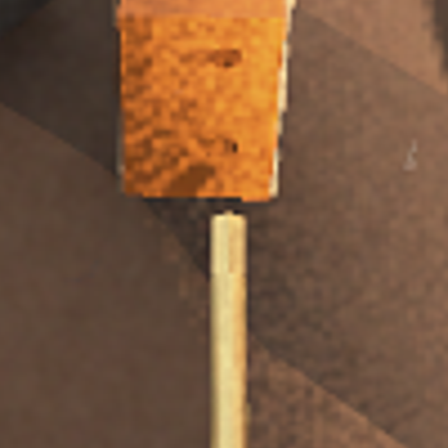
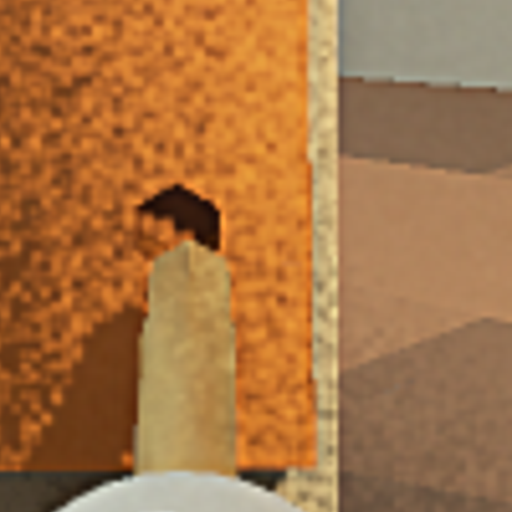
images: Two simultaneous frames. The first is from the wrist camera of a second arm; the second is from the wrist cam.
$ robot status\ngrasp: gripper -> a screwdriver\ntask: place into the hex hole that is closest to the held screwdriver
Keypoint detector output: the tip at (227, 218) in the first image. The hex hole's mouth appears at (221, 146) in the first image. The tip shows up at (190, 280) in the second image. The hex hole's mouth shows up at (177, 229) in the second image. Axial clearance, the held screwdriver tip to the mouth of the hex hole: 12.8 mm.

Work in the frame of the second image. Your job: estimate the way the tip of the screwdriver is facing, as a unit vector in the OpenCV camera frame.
[-0.07, -0.38, 0.92]
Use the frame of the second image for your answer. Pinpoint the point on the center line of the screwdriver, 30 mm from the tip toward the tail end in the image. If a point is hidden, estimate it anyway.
(185, 471)
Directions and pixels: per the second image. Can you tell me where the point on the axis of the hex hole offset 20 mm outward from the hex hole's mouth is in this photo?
(165, 309)
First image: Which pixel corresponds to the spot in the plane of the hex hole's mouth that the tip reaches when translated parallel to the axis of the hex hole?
(228, 147)
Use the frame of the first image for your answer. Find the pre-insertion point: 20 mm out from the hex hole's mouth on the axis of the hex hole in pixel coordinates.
(219, 260)
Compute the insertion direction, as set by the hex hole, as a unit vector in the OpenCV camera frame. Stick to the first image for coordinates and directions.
[0.02, -0.85, 0.53]
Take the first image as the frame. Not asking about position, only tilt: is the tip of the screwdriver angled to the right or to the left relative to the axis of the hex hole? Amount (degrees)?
left, 1°
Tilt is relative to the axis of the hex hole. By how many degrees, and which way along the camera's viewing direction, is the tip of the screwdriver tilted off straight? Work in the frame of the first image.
5° toward the camera
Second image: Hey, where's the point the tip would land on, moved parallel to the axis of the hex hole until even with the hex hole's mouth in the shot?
(196, 230)
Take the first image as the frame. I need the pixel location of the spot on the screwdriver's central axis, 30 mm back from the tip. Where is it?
(229, 406)
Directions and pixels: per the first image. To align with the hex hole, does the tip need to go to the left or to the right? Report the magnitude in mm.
left, 1.2 mm
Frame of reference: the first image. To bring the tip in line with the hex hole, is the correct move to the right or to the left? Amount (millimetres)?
left, 1.2 mm
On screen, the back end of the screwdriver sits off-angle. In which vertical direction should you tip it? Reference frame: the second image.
Up
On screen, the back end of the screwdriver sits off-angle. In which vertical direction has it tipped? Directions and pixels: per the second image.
Down
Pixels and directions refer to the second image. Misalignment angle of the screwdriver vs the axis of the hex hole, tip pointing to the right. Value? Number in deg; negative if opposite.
-1
